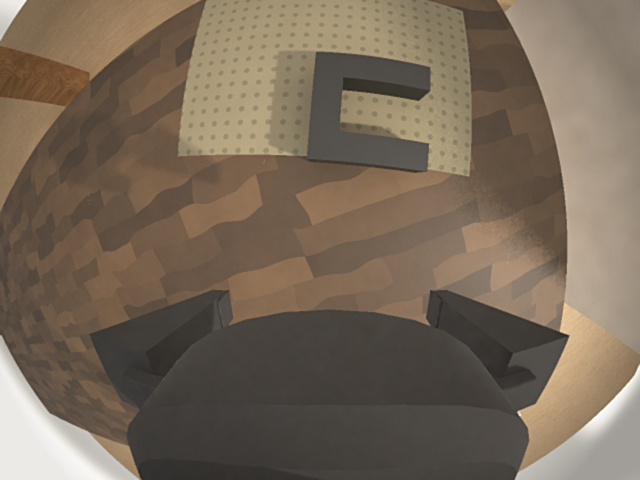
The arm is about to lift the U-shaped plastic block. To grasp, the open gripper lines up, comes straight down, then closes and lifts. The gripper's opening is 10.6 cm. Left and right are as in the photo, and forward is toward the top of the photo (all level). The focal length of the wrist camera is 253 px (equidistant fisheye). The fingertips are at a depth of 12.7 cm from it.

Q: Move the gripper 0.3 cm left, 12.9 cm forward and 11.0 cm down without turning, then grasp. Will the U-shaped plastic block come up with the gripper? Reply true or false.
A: true

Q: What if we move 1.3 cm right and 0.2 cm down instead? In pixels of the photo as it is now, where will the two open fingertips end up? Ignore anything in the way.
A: (254, 304) and (446, 301)

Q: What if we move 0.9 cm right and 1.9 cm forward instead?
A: (242, 271) and (447, 270)

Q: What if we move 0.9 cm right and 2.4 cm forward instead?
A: (241, 262) and (448, 261)

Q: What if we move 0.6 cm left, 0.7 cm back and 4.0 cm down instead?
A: (244, 287) and (397, 287)
